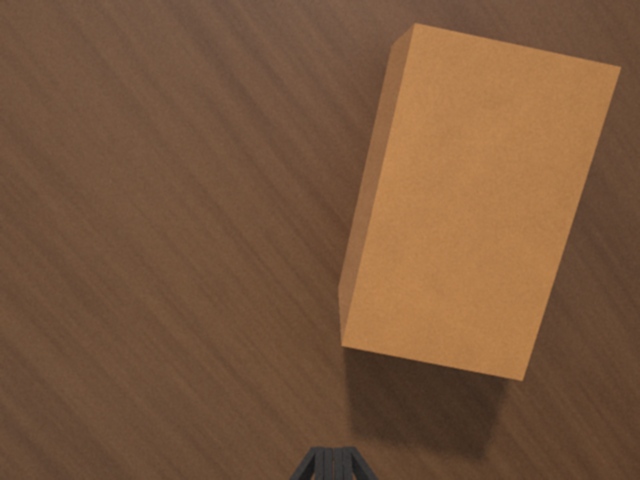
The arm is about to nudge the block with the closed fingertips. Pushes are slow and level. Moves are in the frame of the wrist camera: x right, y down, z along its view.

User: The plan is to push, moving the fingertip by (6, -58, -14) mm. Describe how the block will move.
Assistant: It slides, and turns clockwise by about 20° (seen from above).

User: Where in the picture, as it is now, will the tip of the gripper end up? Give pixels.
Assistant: (362, 224)

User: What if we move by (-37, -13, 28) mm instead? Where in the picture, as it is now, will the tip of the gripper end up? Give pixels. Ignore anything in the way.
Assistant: (210, 376)
